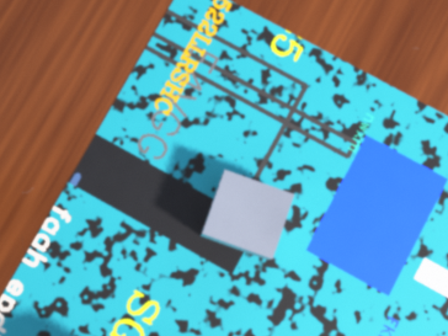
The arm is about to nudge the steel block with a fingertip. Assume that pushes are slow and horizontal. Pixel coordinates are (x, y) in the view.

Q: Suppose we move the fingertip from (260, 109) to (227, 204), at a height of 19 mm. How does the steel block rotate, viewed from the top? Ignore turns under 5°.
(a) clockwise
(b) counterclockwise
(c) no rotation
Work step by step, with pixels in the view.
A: In the view, it goes mostly down.
The center of mass is at (246, 215).
The push's line passes left of the center of mass.
Pushing down, left of the center of mass, turns it counterclockwise.
Answer: b
